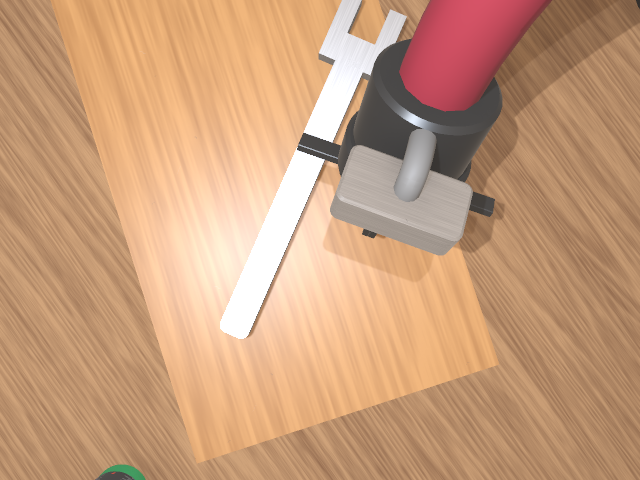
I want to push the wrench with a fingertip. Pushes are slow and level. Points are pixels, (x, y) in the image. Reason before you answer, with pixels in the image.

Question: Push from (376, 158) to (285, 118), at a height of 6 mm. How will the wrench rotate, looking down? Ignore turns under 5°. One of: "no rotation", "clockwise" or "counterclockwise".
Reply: Center of mass: (311, 154)
Looking along the push, its line passes 19 mm right of the center of mass.
Pushing on the right turns it counterclockwise.
Answer: counterclockwise
